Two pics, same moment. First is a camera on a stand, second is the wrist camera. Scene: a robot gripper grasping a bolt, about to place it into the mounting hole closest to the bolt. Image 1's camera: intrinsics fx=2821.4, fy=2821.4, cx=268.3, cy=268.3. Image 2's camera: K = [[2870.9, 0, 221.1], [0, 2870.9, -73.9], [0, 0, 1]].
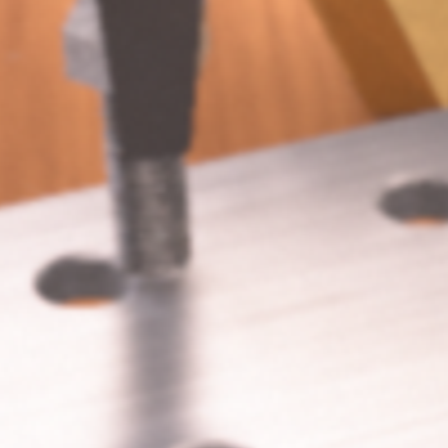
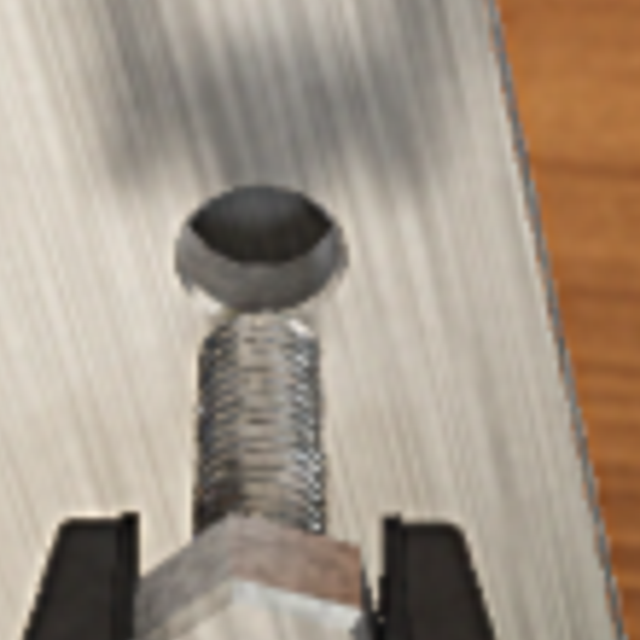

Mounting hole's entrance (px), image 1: (84, 280)
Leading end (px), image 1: (153, 261)
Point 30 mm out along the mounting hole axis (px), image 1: (64, 6)
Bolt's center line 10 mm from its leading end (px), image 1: (147, 173)
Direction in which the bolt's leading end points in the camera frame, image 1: [0.04, 0.84, 0.54]
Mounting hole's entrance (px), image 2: (260, 256)
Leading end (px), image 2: (261, 359)
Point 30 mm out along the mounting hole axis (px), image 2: (258, 607)
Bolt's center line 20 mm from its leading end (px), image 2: (260, 584)
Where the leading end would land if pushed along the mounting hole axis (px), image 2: (261, 346)
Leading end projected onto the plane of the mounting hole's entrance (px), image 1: (154, 271)

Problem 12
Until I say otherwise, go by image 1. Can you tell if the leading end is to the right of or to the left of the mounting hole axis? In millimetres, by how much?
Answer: Right, 7 mm

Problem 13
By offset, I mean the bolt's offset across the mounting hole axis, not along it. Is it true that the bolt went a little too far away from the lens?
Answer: Yes
